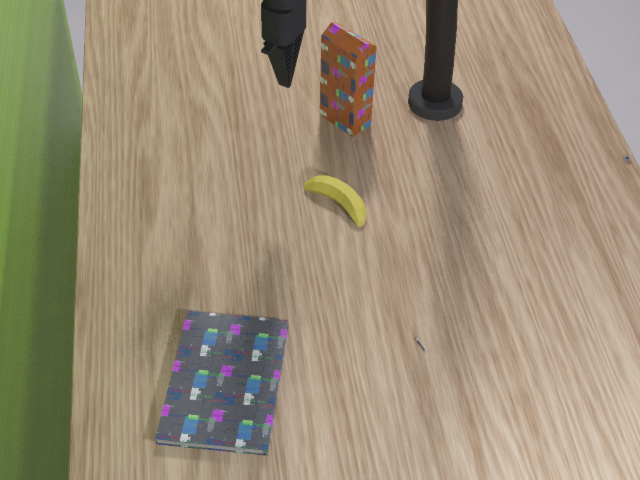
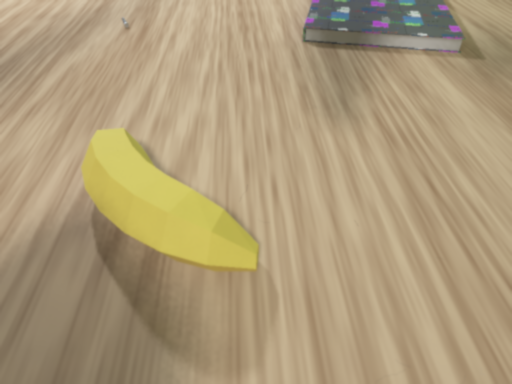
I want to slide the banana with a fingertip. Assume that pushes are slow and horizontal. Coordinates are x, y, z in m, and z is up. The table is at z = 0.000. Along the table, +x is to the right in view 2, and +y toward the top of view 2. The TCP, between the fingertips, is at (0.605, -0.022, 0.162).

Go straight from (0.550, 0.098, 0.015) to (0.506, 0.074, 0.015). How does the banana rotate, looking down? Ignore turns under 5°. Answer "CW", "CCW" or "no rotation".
CCW
